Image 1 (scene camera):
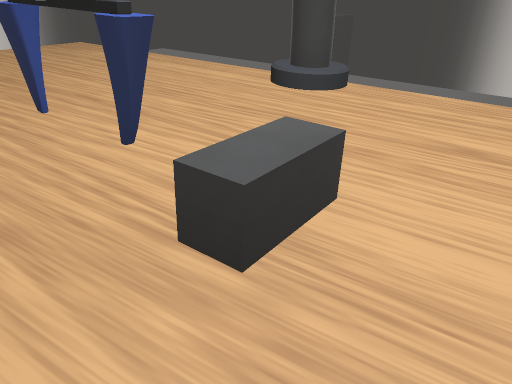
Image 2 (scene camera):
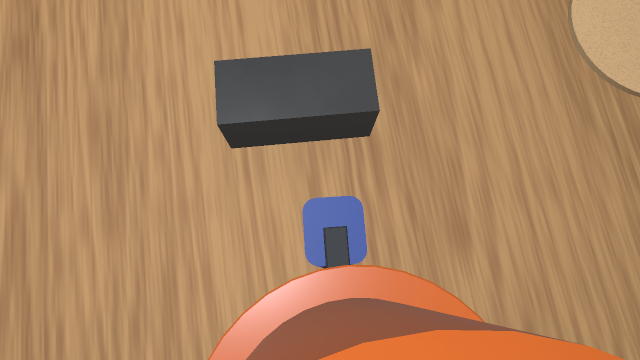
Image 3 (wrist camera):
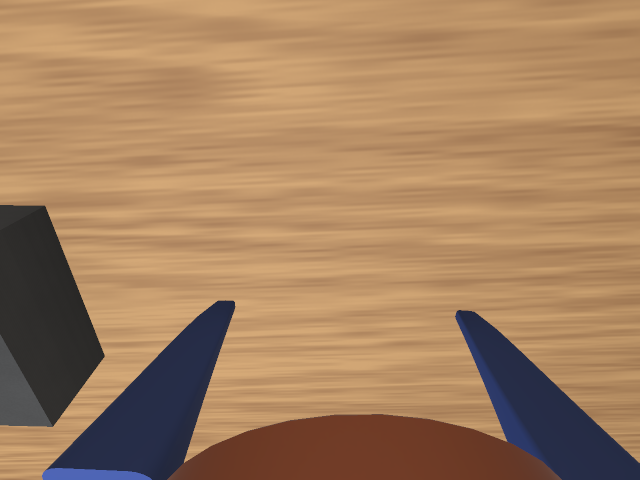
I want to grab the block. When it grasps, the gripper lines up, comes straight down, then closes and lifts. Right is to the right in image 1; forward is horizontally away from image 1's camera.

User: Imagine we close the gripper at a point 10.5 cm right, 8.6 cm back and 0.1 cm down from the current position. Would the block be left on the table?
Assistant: No
